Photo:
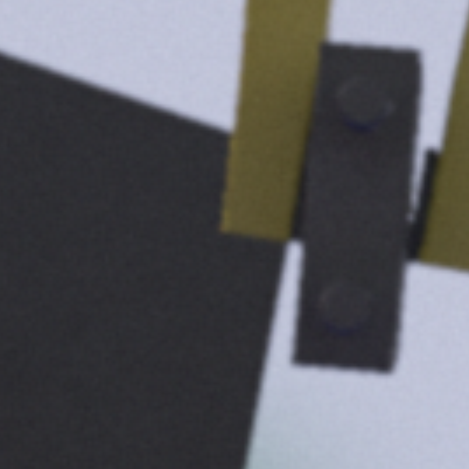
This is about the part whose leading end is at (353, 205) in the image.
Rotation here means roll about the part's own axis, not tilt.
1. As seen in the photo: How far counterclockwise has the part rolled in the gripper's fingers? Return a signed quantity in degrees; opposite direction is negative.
5

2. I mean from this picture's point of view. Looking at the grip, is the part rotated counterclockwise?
Yes

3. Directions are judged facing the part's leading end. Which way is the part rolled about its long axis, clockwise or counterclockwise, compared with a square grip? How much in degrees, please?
5° counterclockwise
